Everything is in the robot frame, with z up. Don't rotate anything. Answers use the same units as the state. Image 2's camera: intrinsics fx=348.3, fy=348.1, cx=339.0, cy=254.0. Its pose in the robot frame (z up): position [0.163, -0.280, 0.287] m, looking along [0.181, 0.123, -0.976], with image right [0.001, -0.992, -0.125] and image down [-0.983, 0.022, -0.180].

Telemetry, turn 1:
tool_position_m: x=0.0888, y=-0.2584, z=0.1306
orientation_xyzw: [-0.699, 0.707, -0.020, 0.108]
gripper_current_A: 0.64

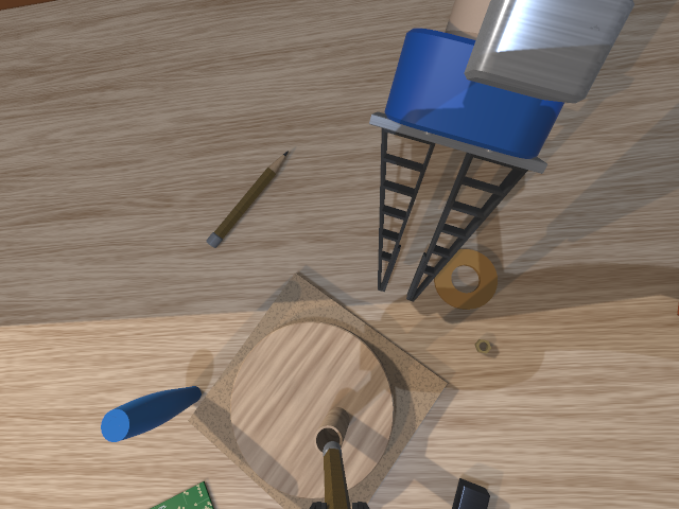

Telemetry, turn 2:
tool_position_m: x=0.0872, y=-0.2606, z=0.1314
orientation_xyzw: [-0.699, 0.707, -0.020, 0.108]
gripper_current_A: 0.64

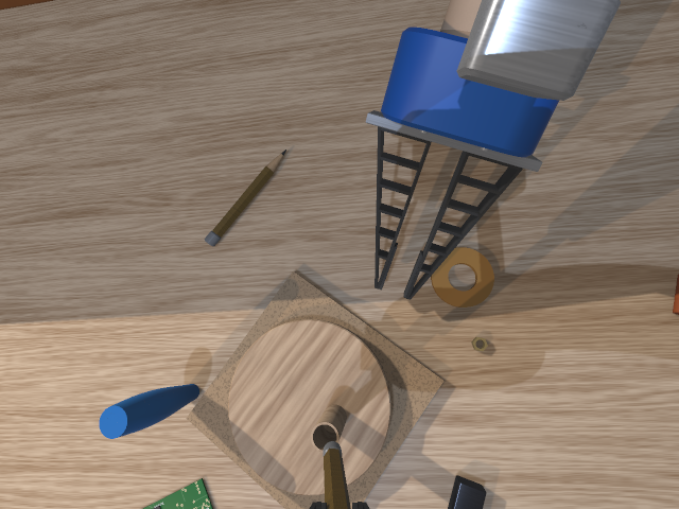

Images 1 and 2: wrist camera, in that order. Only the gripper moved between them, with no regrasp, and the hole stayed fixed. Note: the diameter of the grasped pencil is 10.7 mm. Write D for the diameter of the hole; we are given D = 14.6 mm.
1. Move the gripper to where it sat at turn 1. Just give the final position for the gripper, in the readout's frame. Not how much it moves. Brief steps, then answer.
Now at x=0.0872, y=-0.2606, z=0.1314
Move by x=0.0016, y=0.0022, z=-0.0008
x: 0.0872 + 0.0016 = 0.0888
y: -0.2606 + 0.0022 = -0.2584
z: 0.1314 - 0.0008 = 0.1306
Final answer: x=0.0888, y=-0.2584, z=0.1306

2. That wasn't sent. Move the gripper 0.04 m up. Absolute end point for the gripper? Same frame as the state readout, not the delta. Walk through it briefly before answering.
Now at x=0.0872, y=-0.2606, z=0.1314
Move by x=0.0000, y=0.0000, z=0.0400
x: 0.0872 + 0.0000 = 0.0872
y: -0.2606 + 0.0000 = -0.2606
z: 0.1314 + 0.0400 = 0.1714
Final answer: x=0.0872, y=-0.2606, z=0.1714
